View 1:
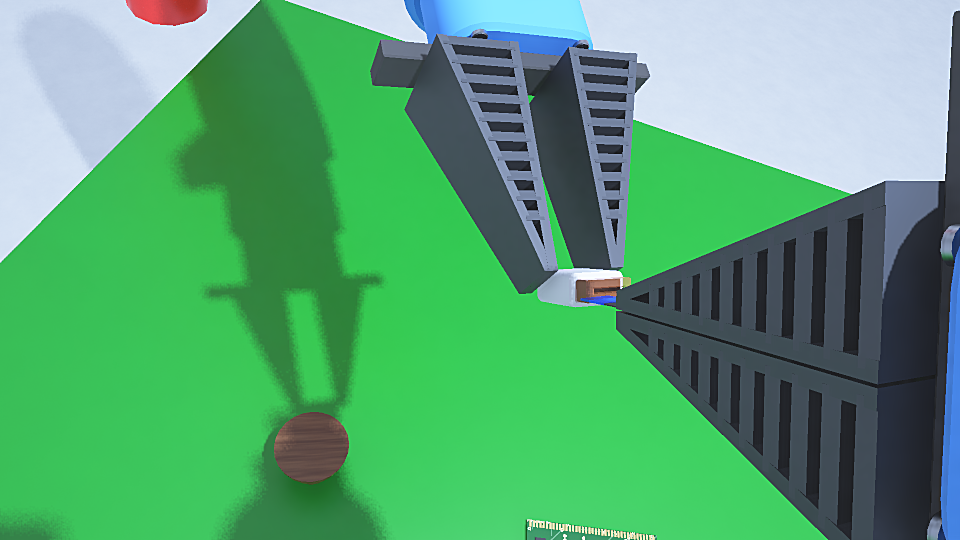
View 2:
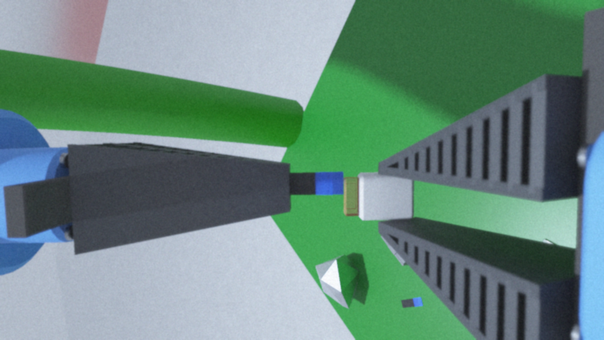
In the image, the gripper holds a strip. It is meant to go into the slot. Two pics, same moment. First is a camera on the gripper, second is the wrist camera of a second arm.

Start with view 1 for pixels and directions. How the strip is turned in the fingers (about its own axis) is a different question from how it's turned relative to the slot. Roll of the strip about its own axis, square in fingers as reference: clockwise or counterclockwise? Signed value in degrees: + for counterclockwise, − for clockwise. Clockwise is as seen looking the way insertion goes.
1
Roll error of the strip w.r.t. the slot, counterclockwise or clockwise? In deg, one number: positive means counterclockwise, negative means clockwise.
1
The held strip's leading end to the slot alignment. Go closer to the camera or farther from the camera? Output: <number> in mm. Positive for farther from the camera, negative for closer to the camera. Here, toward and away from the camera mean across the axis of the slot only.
4.3
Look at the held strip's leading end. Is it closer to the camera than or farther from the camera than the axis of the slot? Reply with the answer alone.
Closer
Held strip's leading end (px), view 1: (594, 297)
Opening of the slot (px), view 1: (609, 290)
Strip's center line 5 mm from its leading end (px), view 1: (606, 300)
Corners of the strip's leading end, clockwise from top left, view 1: (580, 298), (608, 295), (608, 297), (580, 300)
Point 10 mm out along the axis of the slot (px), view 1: (634, 293)
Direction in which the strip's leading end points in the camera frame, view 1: [-0.40, -0.07, 0.91]
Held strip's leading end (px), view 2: (343, 183)
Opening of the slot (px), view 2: (344, 196)
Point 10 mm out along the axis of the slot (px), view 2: (316, 196)
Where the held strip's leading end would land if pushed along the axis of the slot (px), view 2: (343, 183)
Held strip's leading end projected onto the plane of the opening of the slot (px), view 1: (594, 297)
